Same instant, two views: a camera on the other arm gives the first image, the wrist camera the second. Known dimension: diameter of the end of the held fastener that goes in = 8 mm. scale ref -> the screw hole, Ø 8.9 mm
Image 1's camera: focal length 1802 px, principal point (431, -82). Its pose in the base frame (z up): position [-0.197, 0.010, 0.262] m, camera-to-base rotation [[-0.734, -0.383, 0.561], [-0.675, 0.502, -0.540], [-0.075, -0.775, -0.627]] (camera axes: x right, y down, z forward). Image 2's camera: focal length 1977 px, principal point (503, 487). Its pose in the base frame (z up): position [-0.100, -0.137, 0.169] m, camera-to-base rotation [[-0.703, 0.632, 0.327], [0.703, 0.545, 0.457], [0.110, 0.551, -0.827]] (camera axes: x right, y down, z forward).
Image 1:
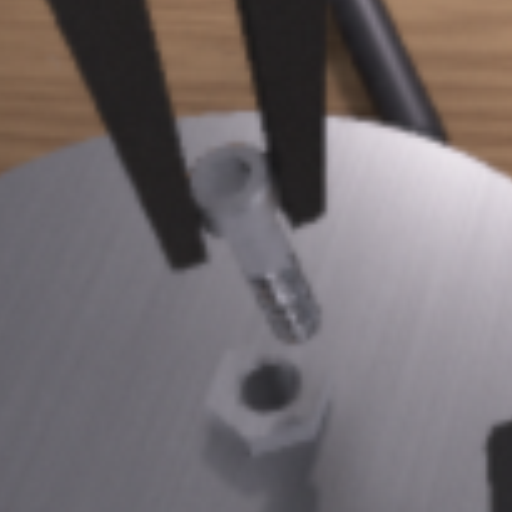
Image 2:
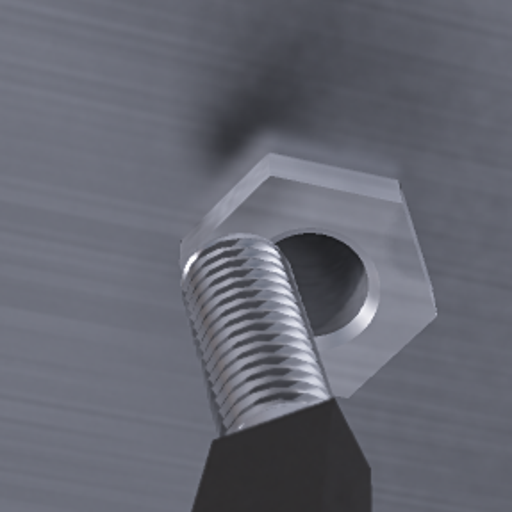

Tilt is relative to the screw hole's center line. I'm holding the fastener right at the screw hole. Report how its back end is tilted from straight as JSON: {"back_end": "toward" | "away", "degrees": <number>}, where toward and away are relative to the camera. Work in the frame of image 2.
{"back_end": "away", "degrees": 7}
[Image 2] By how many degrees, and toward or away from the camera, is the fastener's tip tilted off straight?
7 degrees, toward the camera.
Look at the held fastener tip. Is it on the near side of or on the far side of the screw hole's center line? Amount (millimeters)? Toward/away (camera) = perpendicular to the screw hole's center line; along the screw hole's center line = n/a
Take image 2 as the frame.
Near side, 5.3 mm
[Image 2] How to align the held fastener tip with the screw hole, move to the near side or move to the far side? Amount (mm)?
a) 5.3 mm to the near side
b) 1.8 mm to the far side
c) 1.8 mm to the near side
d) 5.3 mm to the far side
d
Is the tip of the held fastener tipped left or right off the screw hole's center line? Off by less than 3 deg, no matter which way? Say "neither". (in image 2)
Left
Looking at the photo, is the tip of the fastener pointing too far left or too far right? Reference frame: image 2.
It's pointing too far left.
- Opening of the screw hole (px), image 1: (267, 385)
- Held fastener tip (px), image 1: (297, 322)
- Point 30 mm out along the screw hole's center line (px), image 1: (240, 255)
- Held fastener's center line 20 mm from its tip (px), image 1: (264, 253)
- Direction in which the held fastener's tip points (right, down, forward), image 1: [0.19, 0.65, 0.73]
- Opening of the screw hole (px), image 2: (310, 290)
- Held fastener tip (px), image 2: (235, 277)
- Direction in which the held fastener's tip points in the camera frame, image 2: [-0.26, -0.63, 0.73]
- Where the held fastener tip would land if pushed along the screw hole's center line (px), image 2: (235, 229)
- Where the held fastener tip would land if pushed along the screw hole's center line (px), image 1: (303, 354)
